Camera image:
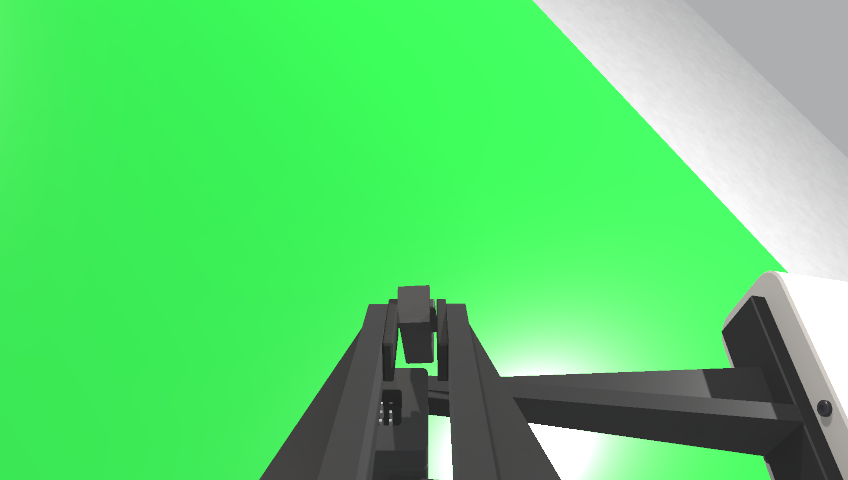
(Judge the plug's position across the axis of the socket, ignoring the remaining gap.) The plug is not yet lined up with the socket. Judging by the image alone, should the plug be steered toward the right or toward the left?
Toward the left
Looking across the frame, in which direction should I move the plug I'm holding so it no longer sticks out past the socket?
To the left.
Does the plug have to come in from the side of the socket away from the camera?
Yes
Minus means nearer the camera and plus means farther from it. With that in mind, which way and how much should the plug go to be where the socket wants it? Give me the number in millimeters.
-15.5 mm
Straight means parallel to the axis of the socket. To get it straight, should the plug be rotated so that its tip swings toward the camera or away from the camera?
Toward the camera
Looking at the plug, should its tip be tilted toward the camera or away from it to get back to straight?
toward
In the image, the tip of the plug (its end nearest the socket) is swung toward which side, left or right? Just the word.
right
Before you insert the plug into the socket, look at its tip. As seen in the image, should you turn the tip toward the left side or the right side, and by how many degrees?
The left side, 4 degrees
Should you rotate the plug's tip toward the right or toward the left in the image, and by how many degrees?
Toward the left, 4°
